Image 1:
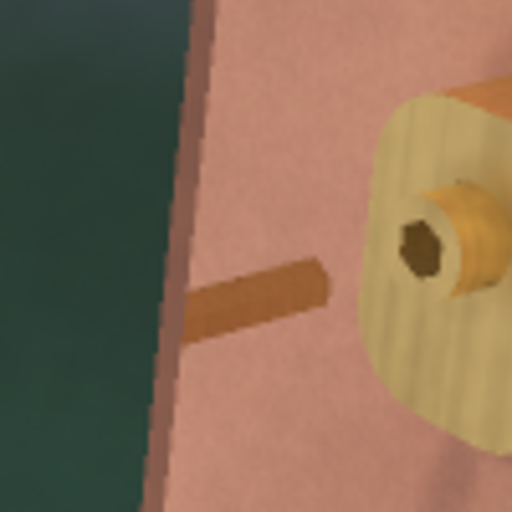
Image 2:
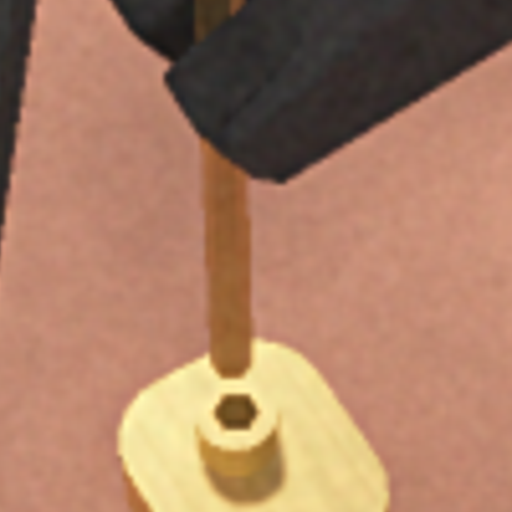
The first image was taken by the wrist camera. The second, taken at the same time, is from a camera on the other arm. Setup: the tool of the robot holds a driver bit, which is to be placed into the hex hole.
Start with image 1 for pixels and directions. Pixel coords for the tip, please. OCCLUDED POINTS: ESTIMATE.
[315, 281]
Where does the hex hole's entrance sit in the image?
[420, 249]
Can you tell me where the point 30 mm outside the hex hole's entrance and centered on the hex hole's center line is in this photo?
[51, 347]
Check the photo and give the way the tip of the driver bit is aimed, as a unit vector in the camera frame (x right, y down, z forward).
[0.87, -0.24, 0.43]
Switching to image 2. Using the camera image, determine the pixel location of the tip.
[231, 365]
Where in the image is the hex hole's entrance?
[236, 412]
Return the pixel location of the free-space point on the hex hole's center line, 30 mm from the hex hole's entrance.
[222, 214]
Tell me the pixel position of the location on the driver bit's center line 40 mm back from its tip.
[221, 76]
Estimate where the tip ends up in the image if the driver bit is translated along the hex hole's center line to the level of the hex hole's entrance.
[235, 418]
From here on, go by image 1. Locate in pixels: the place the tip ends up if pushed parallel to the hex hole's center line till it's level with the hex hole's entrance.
[416, 255]
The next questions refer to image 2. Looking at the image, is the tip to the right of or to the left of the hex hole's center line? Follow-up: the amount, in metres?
left, 0.0001 m
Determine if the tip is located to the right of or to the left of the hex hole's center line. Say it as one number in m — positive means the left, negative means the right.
0.0001
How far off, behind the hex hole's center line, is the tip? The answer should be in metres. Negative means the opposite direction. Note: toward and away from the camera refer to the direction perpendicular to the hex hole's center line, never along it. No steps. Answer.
-0.0006
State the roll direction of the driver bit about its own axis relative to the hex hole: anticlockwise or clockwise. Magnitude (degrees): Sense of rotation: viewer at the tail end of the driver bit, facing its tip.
Can't tell exactly from this view: somewhere between 21.0° clockwise and 6.0° anticlockwise. I'd look again from closer, or from another side.
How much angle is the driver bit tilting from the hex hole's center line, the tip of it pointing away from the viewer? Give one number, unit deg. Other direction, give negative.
-0.5
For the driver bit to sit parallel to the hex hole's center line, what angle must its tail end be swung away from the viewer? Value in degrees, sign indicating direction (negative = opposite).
-0.5
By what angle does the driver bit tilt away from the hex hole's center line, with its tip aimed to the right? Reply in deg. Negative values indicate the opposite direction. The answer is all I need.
-1.1
